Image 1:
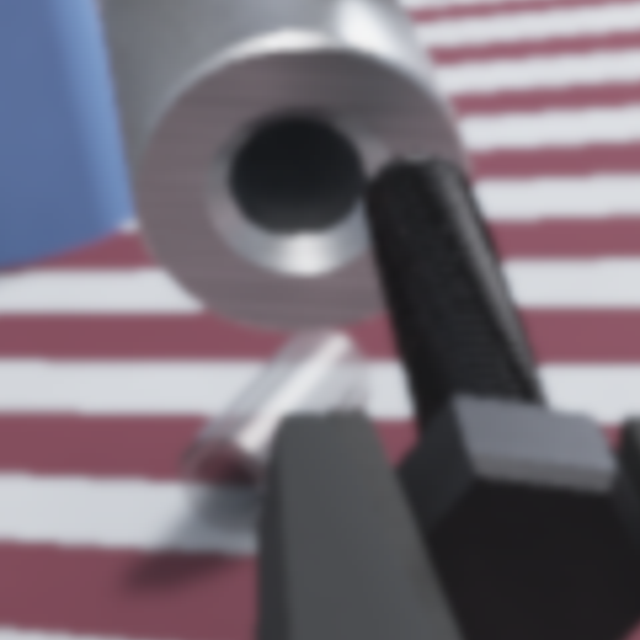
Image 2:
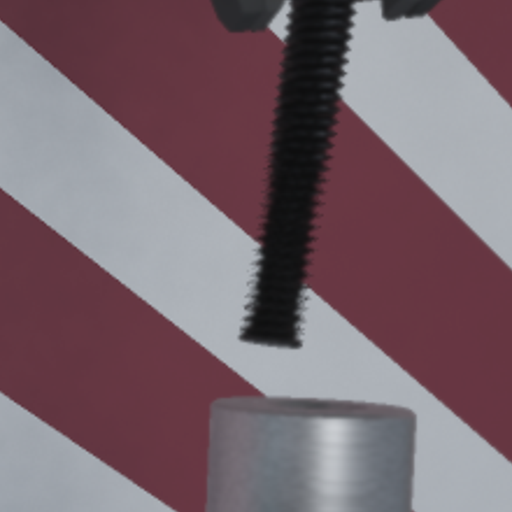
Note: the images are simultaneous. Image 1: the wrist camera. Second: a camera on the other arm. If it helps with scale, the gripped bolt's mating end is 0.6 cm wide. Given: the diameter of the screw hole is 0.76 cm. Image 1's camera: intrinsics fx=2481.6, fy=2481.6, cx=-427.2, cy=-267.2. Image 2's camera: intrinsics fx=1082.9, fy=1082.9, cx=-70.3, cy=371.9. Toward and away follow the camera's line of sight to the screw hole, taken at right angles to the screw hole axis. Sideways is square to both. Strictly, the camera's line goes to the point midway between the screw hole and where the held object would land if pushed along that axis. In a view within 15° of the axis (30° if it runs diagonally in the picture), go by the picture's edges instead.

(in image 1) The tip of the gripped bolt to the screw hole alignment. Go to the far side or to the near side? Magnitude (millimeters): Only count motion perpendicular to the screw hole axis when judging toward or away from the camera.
far side, 0.5 mm

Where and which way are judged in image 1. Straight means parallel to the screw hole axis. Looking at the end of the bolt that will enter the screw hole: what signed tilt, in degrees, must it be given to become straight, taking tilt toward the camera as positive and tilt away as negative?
7°

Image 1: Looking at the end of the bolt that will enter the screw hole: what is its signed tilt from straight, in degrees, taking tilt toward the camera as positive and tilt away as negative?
-7°

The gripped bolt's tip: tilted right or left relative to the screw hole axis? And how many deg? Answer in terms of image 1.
right, 3°

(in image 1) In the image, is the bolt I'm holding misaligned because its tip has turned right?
Yes

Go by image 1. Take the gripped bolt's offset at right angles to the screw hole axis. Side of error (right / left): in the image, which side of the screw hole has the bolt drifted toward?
Right

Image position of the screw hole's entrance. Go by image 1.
[300, 190]

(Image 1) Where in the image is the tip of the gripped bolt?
[419, 202]

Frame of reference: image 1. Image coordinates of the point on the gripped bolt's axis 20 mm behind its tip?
[471, 378]

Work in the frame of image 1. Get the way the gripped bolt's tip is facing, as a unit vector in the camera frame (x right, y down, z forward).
[0.21, -0.22, 0.95]

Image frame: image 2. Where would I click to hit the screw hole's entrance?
[310, 404]

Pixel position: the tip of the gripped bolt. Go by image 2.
[269, 343]

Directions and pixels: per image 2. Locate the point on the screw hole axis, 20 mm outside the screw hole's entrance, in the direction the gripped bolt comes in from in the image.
[320, 193]

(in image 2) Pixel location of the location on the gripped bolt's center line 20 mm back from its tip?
[304, 124]

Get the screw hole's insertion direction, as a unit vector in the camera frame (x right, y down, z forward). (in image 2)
[-0.02, 1.00, 0.06]

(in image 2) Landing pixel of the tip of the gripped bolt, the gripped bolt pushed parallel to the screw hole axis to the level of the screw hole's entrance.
[266, 406]

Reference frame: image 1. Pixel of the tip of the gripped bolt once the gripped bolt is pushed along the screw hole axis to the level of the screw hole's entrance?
[398, 152]

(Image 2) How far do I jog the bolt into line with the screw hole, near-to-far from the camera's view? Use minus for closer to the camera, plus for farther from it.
+4.1 mm

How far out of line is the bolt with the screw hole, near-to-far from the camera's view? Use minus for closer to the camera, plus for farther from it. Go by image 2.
-4.1 mm
